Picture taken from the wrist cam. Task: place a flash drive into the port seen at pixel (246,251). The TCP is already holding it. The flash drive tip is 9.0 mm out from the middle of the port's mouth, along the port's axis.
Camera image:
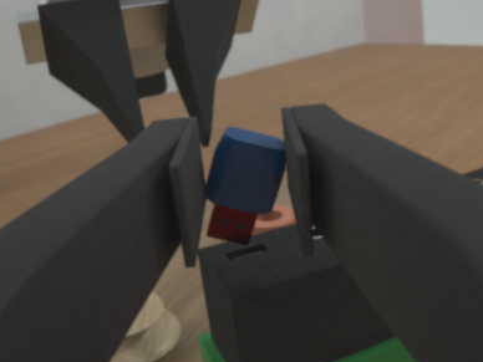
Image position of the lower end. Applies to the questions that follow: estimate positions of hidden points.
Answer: [227, 237]
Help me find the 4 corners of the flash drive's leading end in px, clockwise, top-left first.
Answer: [207, 228], [248, 237], [248, 246], [206, 236]
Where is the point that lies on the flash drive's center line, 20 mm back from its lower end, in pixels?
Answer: [245, 175]
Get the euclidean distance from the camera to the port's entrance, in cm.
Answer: 16.1 cm
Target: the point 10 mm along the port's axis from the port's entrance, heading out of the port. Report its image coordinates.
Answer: [243, 221]
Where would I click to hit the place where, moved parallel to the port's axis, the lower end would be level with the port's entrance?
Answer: [231, 265]
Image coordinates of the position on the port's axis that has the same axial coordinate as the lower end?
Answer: [243, 224]
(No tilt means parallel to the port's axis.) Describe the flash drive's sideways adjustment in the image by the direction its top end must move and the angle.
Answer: Left, 20°
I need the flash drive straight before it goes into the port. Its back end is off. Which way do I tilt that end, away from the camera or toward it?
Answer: Away from the camera.
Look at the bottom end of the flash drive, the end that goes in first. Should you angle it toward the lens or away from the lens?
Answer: toward
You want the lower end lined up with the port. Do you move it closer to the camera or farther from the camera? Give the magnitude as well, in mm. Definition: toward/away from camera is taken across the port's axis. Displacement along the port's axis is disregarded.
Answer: 7 mm farther
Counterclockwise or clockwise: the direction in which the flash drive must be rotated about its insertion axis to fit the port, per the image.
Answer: counterclockwise
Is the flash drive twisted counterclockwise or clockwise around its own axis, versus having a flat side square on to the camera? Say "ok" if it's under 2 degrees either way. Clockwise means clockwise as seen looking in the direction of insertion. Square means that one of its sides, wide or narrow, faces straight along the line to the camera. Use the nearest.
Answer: Counterclockwise
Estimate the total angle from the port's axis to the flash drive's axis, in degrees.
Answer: 21
